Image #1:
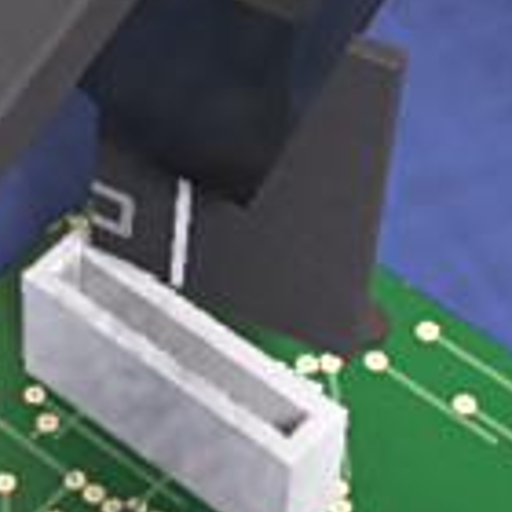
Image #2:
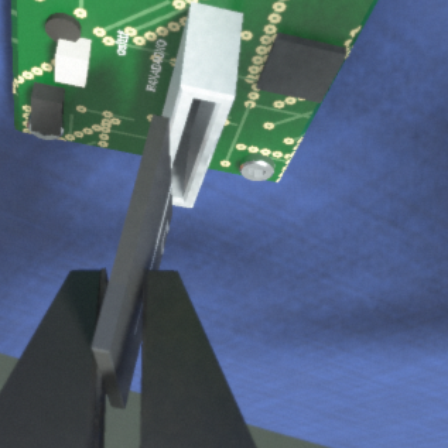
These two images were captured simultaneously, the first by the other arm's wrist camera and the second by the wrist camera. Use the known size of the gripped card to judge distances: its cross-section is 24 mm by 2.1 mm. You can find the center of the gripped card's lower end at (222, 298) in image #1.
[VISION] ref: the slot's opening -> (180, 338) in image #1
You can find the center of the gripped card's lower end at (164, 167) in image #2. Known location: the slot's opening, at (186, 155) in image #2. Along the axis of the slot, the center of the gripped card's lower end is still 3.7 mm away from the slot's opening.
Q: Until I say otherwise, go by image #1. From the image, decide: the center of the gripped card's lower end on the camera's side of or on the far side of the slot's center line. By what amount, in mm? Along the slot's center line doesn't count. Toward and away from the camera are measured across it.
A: far side, 1.5 mm
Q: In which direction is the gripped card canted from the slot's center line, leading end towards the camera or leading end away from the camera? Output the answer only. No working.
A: towards
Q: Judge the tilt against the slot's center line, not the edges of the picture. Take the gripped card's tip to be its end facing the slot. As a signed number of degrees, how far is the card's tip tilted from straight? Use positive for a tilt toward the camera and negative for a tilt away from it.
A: +6°
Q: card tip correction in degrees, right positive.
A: 2
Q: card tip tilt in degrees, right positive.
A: -2
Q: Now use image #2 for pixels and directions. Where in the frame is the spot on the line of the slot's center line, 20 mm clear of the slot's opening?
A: (172, 282)
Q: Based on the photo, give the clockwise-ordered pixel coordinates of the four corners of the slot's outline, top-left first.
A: (192, 100), (216, 105), (182, 201), (162, 197)
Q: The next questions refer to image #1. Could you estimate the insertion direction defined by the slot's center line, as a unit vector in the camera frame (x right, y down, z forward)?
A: [0.03, 0.68, 0.73]
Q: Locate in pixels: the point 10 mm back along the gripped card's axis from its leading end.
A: (231, 210)
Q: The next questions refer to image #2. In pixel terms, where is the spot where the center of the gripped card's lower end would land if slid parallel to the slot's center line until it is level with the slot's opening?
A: (166, 145)
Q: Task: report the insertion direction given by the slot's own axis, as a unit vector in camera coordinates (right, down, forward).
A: [0.09, -0.93, 0.35]
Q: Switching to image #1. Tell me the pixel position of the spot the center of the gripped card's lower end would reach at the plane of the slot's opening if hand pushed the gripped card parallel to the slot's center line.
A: (220, 325)
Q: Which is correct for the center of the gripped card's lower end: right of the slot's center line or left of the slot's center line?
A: right
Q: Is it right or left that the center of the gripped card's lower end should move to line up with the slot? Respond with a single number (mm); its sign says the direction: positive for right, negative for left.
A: -3.2
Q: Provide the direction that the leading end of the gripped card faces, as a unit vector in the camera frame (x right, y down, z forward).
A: [-0.02, 0.75, 0.66]
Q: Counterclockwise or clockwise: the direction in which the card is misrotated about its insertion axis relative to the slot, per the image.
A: counterclockwise
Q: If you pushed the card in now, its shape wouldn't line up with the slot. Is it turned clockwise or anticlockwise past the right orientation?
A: It's turned anticlockwise past it.
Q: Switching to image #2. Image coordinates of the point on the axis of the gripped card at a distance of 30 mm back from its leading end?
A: (113, 368)
